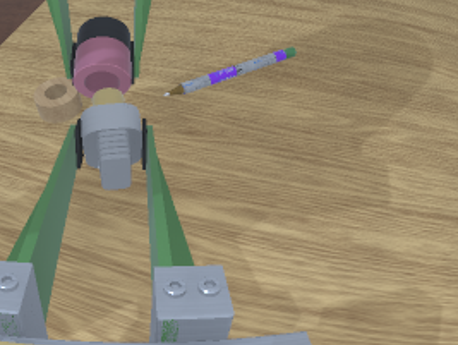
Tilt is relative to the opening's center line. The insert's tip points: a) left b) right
a
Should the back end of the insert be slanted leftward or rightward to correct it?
It should be slanted leftward.
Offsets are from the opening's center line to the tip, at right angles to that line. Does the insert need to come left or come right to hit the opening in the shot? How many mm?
Left, 3 mm
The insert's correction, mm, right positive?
-3 mm
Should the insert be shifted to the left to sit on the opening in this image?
Yes
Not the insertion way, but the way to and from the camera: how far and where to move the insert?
4 mm closer to the camera
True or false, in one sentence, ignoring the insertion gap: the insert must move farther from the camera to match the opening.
False, it must not move farther from the camera.
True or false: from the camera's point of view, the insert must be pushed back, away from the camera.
False
